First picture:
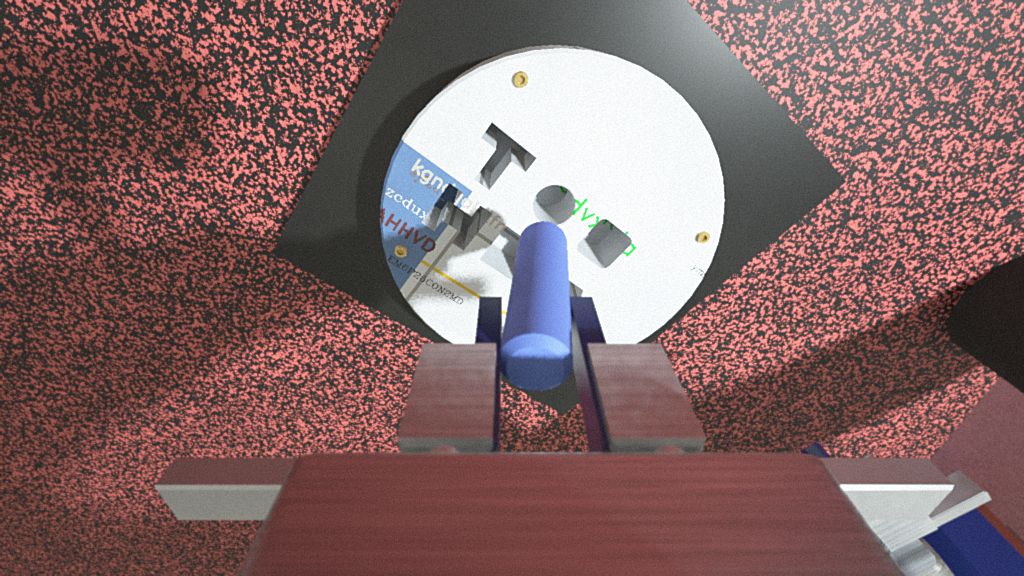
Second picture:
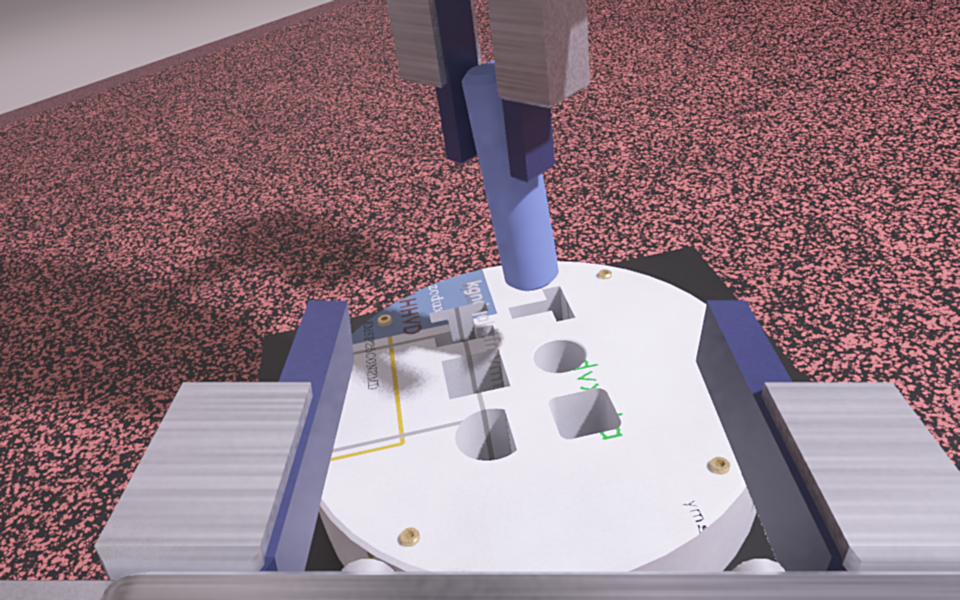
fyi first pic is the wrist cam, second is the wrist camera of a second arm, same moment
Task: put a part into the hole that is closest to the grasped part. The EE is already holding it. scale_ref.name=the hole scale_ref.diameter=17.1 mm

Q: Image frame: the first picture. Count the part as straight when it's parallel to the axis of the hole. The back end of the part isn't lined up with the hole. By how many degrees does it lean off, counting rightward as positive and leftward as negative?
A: -5°

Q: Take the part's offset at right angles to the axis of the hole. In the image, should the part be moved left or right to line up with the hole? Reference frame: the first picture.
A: Right
